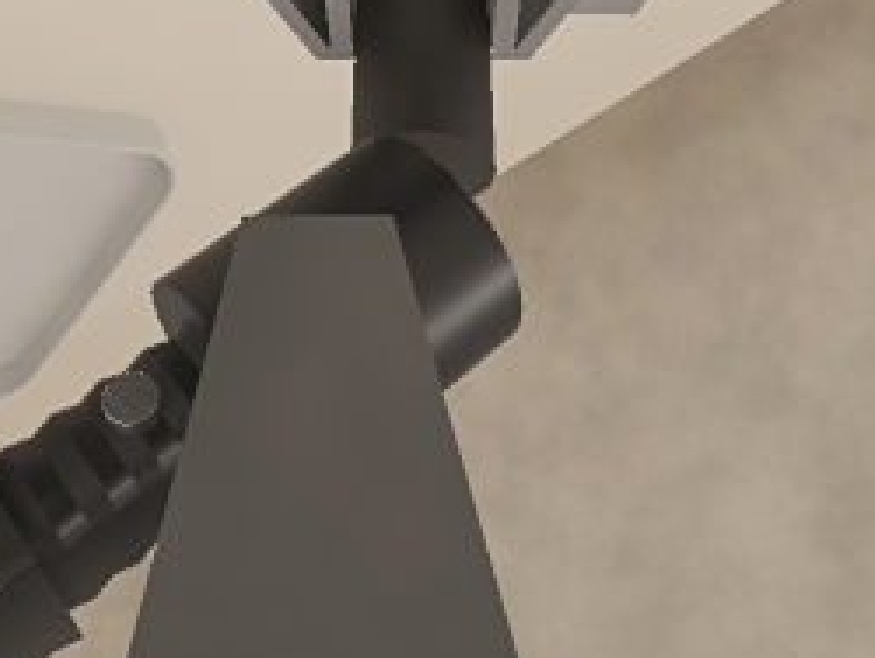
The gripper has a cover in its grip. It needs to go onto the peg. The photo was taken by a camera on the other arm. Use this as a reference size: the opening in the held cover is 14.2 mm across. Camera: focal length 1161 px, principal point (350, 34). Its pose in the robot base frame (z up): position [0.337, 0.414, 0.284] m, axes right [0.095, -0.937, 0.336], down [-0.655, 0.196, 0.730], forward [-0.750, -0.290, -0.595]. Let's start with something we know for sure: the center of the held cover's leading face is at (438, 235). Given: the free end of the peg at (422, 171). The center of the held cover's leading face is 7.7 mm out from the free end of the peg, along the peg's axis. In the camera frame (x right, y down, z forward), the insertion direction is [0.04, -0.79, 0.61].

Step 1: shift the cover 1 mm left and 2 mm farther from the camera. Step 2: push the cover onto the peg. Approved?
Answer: No. Swing the cover's rear end 48.0° right and 7.3° farther from the camera, pivoting on its leading end. Then make that move, and guide it straight on.
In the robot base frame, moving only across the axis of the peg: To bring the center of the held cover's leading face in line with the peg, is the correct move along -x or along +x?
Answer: -x
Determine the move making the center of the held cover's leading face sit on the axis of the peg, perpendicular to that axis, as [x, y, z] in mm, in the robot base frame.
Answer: [-2.3, 0.9, -0.5]
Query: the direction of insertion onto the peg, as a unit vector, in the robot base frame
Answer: [0.06, -0.37, -0.93]
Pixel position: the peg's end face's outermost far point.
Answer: (423, 207)
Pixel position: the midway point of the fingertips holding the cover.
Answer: (315, 294)
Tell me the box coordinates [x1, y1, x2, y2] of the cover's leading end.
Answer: [362, 132, 525, 336]
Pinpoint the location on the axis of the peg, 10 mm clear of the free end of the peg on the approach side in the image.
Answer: (423, 270)
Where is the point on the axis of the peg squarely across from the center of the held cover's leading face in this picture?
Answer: (422, 246)
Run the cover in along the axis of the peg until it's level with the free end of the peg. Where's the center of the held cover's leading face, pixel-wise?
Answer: (437, 159)
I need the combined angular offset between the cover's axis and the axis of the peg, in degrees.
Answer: 48.4
